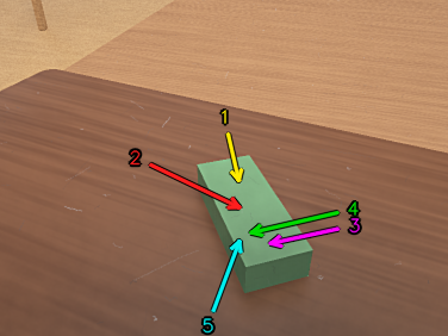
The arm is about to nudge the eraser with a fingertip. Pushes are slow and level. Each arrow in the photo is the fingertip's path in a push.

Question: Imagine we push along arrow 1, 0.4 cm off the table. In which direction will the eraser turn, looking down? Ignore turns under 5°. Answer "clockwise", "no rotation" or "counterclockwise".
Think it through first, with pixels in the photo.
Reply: The push goes from (228, 134) to (238, 180).
In the photo, it goes mostly down.
The center of mass is at (247, 214).
The push's line passes through the center of mass.
Pushing down, through the center of mass, slides it with almost no turn.
Answer: no rotation
